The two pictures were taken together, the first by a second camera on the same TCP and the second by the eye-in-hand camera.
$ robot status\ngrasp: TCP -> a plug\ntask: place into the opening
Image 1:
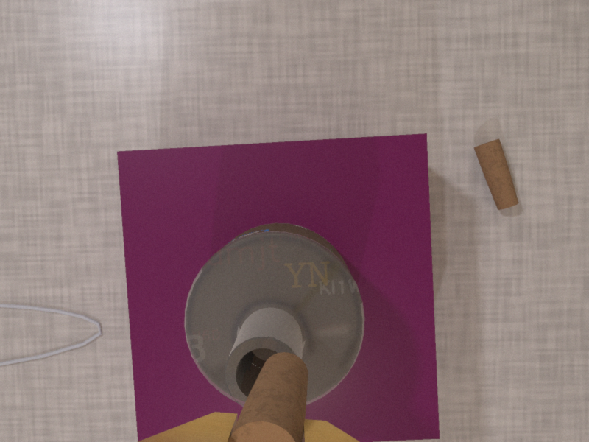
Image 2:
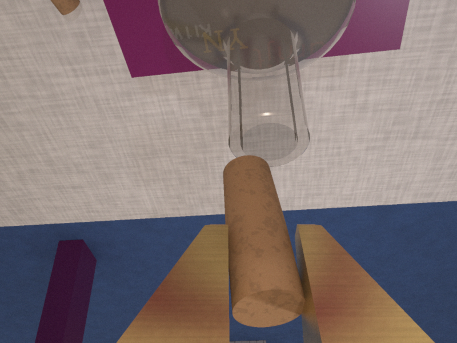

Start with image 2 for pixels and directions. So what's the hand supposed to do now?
Swing the plug's back end 5° left and 7° away from the camera, pivoting on its tip. Shift the plug 6.0 mm right and 2.4 mm toward the camera. Then guide it straight in.
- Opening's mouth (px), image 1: (263, 375)
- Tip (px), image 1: (285, 374)
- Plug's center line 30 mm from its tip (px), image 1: (267, 437)
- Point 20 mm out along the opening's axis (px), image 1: (257, 403)
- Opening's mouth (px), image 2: (269, 142)
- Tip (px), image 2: (246, 172)
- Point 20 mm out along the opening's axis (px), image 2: (275, 210)
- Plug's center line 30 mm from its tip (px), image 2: (264, 279)
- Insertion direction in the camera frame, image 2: [-0.01, -0.79, 0.61]
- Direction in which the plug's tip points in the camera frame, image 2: [-0.08, -0.70, 0.70]
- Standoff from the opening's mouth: 6.9 mm
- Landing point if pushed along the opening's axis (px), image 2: (245, 150)
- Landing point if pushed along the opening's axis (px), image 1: (285, 365)

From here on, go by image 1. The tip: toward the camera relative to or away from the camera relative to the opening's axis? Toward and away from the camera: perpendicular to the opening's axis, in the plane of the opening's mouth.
Toward

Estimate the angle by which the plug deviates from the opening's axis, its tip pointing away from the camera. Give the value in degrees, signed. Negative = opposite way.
-7
